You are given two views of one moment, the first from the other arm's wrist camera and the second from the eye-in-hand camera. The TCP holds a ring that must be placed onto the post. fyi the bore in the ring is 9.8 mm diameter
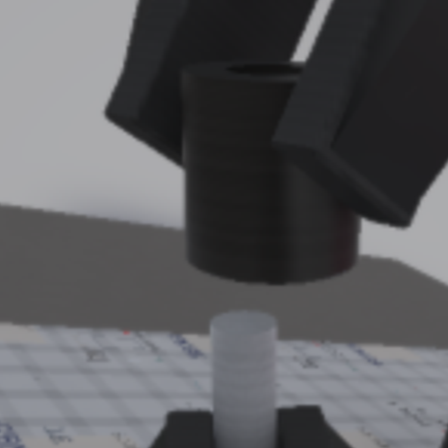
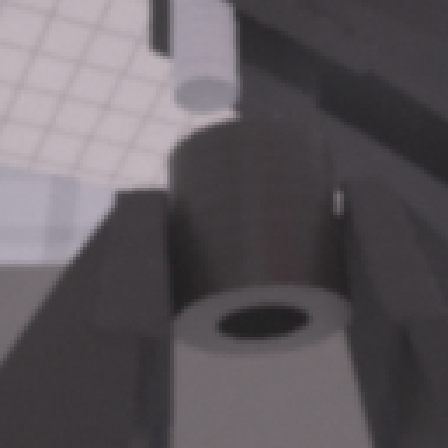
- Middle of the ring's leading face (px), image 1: [272, 256]
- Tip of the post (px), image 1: [243, 322]
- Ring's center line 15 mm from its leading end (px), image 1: [274, 115]
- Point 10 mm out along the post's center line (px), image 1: [242, 238]
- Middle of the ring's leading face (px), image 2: [249, 159]
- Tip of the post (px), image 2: [205, 96]
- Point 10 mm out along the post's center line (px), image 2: [208, 169]
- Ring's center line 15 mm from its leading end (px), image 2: [259, 282]
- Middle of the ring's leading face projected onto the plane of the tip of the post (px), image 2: [244, 94]
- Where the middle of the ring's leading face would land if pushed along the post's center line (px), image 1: [272, 333]

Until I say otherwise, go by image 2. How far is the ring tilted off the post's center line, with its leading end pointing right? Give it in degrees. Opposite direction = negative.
-1

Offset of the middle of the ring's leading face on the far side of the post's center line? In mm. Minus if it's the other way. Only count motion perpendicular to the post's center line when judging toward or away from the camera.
0.2

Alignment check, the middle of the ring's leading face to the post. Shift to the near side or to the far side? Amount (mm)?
Near side, 0.2 mm

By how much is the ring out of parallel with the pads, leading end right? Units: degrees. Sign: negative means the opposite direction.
-1

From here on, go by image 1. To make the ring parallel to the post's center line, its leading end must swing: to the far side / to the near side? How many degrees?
Near side, 1 degree

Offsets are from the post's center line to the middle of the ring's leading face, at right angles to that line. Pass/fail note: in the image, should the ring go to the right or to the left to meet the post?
To the left

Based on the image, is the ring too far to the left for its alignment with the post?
No
